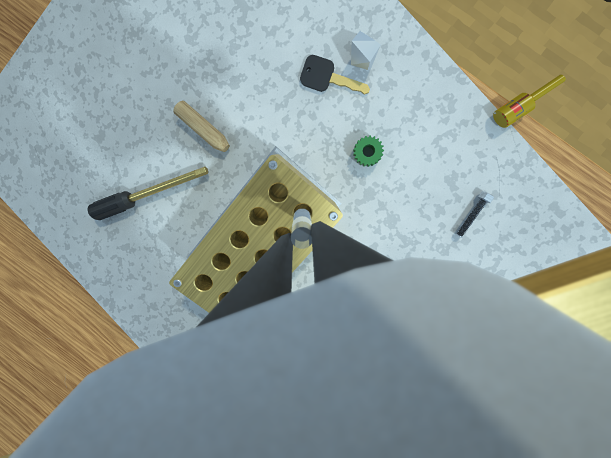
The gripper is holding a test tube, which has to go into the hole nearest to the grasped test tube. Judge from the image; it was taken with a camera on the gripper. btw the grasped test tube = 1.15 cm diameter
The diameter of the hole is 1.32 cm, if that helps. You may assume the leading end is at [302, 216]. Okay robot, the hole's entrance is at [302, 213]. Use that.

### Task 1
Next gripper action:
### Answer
It's lined up and straight, so push it straight in.
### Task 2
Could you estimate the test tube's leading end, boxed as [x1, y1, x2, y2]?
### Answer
[294, 209, 309, 224]
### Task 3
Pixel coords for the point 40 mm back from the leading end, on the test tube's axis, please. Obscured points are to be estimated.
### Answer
[302, 232]
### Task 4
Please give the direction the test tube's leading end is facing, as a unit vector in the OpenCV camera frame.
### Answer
[0.00, -0.25, 0.97]
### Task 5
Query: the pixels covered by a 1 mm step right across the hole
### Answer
1.4
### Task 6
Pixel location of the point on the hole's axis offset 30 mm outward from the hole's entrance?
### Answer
[302, 223]
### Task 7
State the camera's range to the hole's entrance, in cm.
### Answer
20.7 cm
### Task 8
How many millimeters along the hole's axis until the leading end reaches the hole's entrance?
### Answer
Unclear from nearly end-on: about 0 to 15 mm. A side view would help.
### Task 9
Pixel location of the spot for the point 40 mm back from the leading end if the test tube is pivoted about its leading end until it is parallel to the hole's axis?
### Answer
[302, 232]
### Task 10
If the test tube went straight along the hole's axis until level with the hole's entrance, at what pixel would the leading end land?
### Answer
[302, 213]
